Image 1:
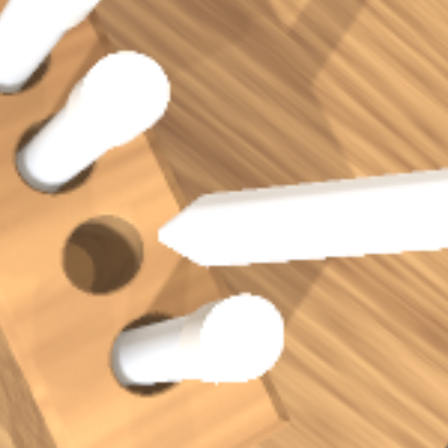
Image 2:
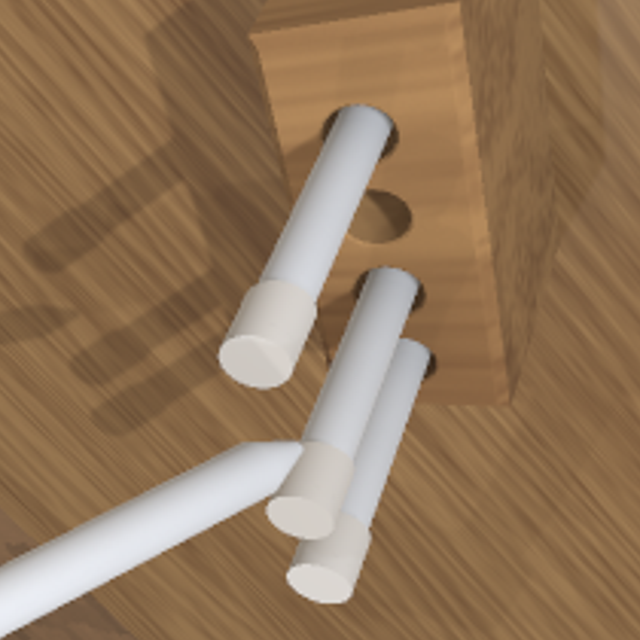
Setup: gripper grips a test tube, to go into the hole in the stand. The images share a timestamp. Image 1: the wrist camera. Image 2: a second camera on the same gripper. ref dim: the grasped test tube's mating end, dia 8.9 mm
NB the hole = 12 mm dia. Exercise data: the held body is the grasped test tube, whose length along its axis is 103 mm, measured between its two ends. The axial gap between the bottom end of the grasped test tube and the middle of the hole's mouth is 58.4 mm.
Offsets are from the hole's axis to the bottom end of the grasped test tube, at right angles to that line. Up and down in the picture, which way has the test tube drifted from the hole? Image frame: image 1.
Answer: Down
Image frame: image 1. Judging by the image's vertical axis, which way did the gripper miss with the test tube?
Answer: Down
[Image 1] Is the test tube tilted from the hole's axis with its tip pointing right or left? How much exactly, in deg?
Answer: 31° left
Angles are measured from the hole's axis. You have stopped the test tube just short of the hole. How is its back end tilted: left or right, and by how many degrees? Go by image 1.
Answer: Right, 31°
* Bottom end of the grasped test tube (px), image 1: (164, 234)
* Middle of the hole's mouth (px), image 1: (104, 253)
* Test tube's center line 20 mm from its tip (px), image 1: (282, 223)
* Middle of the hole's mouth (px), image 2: (373, 218)
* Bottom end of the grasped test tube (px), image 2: (297, 447)
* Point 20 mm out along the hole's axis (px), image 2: (343, 291)
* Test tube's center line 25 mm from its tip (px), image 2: (169, 514)
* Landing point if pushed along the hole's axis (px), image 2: (393, 212)
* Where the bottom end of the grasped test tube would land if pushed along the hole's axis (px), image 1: (86, 270)
